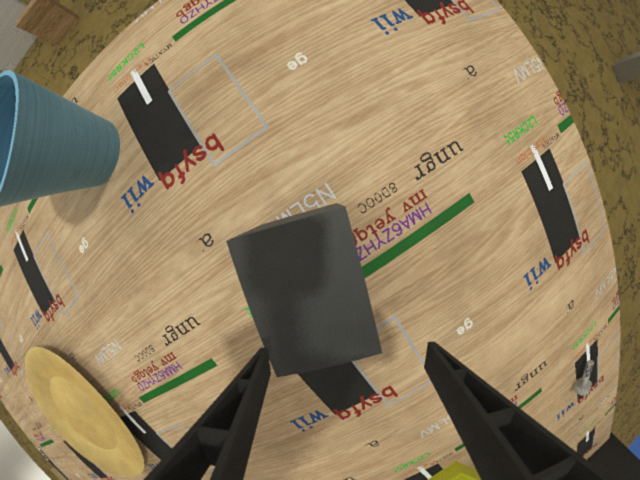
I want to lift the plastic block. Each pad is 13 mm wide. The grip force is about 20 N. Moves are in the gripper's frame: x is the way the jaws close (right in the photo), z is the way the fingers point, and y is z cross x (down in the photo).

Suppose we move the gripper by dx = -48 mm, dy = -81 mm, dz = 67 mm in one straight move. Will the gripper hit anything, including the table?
Yes.
